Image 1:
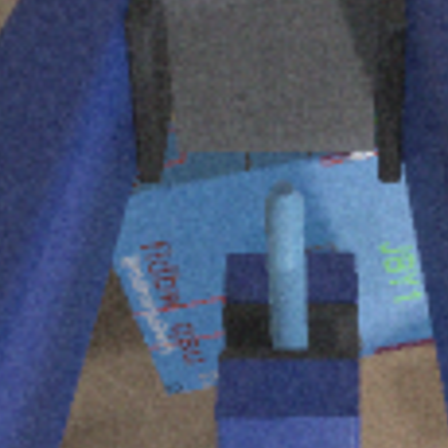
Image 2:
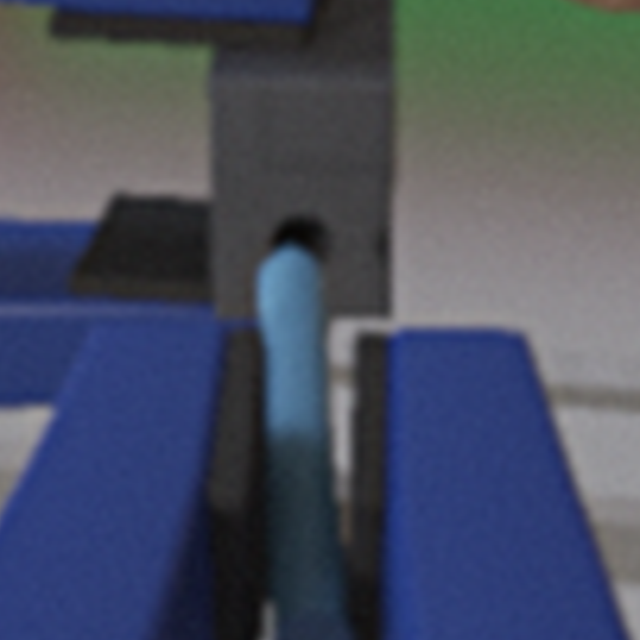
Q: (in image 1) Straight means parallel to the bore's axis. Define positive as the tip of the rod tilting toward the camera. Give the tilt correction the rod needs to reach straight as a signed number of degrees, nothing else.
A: -4
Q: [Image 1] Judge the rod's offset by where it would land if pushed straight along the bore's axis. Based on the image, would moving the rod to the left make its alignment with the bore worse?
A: No
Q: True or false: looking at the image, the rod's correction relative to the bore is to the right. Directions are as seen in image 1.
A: False
